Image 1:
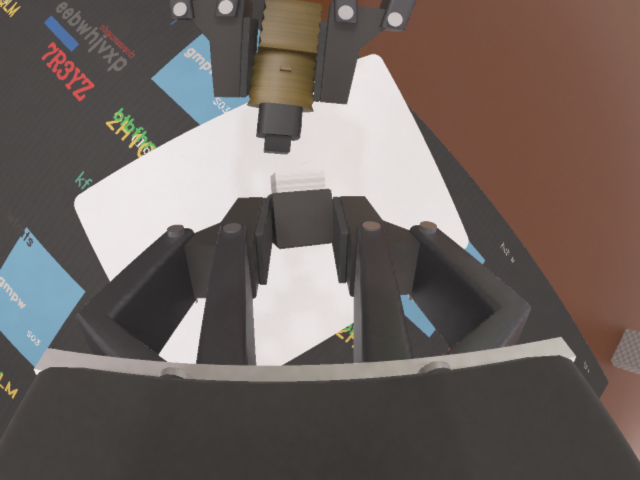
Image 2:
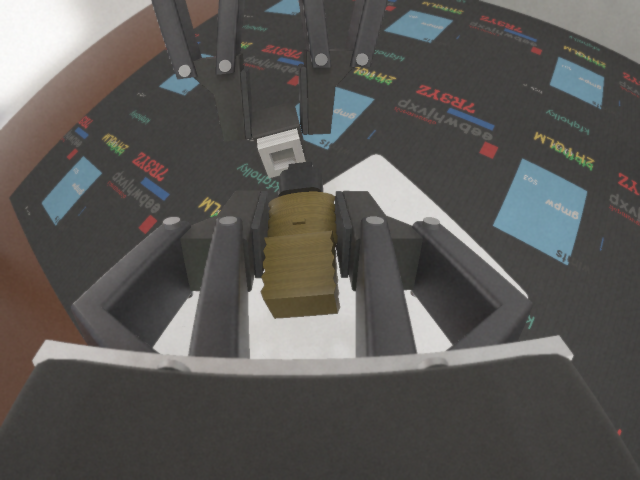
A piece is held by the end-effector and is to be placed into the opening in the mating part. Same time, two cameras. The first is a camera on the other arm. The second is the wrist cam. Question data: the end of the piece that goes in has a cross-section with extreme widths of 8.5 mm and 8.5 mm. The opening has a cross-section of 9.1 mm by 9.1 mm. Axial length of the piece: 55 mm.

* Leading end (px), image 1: (276, 152)
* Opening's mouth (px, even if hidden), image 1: (295, 172)
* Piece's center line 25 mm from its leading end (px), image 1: (283, 82)
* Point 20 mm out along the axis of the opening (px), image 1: (291, 115)
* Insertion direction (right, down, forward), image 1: [0.08, 0.99, 0.11]
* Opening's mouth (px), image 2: (283, 159)
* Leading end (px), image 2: (301, 170)
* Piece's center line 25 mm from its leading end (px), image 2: (301, 222)
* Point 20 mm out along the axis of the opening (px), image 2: (290, 197)
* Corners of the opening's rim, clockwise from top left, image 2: (268, 153), (292, 147), (297, 164), (274, 170)
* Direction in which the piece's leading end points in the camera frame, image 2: [-0.05, -0.79, 0.61]
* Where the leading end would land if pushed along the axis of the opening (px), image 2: (298, 157)
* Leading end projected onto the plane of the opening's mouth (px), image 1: (277, 174)
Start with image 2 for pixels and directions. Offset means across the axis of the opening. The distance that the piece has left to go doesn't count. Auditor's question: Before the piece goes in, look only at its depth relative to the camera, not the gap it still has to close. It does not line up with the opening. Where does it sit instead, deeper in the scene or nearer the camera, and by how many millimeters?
Deeper in the scene, 0.9 mm
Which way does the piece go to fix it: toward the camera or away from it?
Toward the camera, 0.9 mm.
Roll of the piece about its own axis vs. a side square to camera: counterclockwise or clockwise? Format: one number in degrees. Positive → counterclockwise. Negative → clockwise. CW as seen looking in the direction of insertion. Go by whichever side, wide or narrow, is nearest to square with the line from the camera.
10
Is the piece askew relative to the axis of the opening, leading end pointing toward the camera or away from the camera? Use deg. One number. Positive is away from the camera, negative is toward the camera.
2
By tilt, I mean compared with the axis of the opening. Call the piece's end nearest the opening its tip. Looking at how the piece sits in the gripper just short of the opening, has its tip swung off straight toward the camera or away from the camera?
Its tip has swung 2° away from the camera.
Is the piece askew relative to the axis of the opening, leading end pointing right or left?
Right
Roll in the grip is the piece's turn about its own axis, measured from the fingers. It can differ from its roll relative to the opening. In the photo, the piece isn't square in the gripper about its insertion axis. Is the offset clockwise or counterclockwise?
Counterclockwise
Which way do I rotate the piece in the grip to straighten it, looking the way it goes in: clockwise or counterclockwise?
clockwise
